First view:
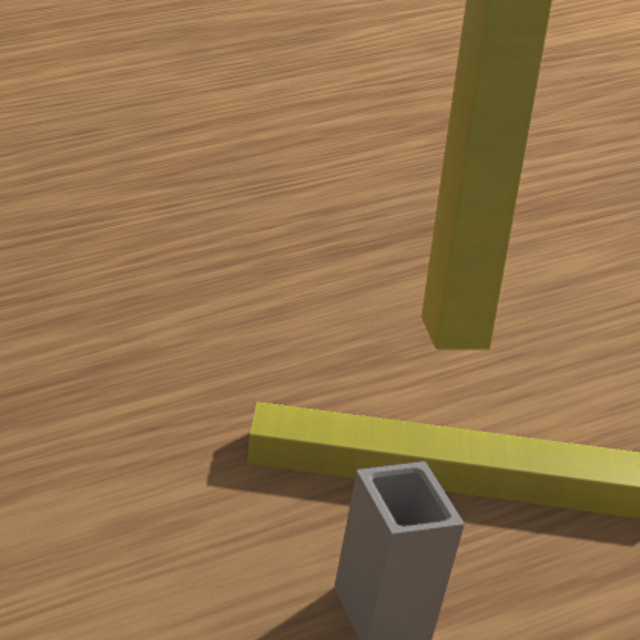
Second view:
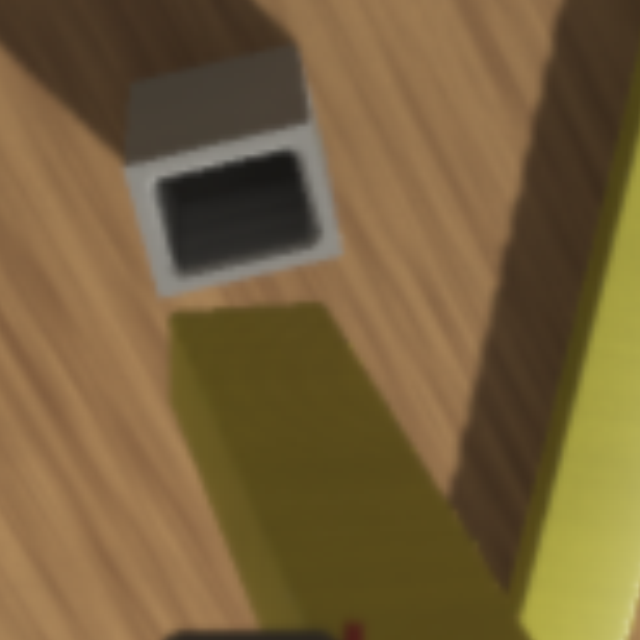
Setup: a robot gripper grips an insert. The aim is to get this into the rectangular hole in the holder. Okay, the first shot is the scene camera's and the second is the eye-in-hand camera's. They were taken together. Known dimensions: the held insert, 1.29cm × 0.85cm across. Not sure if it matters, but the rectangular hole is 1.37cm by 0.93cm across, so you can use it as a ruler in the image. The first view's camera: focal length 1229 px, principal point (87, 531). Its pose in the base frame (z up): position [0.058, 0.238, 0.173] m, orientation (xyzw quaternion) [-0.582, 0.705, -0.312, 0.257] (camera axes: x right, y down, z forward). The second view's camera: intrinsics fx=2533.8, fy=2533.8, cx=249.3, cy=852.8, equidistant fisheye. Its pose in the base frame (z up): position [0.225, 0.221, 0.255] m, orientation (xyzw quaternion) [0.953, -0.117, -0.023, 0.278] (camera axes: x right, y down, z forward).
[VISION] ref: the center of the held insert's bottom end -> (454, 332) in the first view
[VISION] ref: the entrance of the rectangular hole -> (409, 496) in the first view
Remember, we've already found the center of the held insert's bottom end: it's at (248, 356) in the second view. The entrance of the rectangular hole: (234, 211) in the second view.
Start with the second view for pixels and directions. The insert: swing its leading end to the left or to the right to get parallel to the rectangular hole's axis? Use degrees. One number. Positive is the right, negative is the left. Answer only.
+8

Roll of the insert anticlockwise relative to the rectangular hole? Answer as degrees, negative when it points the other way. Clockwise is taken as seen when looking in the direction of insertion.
-13

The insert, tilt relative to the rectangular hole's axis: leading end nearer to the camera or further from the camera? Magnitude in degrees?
Further, 1 deg

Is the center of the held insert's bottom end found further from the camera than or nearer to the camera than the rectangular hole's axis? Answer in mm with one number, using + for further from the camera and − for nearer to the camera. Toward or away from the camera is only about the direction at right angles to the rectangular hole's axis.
+1

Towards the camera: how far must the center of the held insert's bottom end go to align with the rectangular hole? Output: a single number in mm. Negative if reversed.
+1
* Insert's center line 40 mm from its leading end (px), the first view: (496, 73)
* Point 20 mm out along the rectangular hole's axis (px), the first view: (430, 405)
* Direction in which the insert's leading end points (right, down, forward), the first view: [0.02, 0.83, 0.56]
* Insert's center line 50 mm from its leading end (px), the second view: (380, 618)
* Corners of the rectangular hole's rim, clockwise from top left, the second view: (149, 182), (294, 147), (317, 240), (174, 274)
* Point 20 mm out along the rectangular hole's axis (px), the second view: (237, 282)
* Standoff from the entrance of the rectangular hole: 34 mm
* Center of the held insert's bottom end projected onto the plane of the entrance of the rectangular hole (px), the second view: (240, 224)
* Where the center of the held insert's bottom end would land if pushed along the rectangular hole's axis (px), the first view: (416, 494)

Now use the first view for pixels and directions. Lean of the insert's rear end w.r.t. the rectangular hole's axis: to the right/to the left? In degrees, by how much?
Left, 4 deg

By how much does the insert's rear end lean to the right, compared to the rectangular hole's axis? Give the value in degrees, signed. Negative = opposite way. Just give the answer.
-4
